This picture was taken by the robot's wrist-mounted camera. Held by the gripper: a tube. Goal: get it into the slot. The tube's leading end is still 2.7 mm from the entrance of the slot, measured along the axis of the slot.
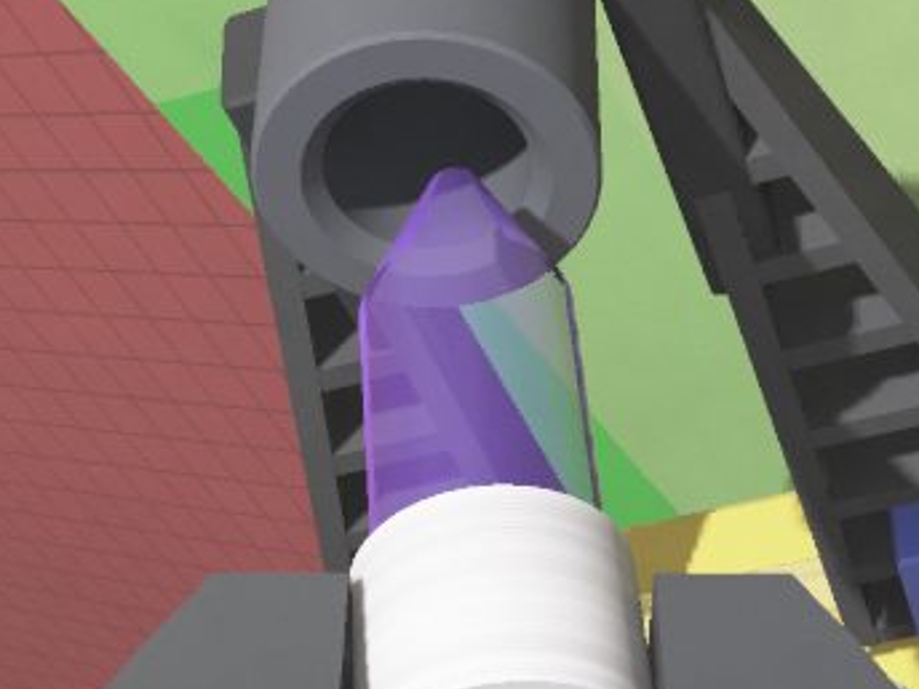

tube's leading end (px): x=454, y=187
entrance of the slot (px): x=426, y=182
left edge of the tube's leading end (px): x=429, y=188
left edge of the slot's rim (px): x=321, y=178
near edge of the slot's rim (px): x=428, y=95
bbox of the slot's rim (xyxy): [320, 96, 531, 261]
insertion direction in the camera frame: [0.00, -0.81, 0.59]
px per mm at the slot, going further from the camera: 10.9
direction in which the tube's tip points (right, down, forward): [-0.08, -0.81, 0.59]
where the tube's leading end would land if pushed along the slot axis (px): x=455, y=162
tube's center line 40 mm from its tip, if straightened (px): x=445, y=637
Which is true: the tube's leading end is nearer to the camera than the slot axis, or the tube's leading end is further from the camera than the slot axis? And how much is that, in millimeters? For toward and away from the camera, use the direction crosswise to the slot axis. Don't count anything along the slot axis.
nearer, 1.8 mm
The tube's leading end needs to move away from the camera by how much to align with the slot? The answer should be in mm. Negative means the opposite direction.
1.8
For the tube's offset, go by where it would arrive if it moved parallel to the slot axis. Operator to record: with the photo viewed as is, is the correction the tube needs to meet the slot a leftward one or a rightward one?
Leftward
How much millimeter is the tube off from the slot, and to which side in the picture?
2.0 mm to the right
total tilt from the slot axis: 4°
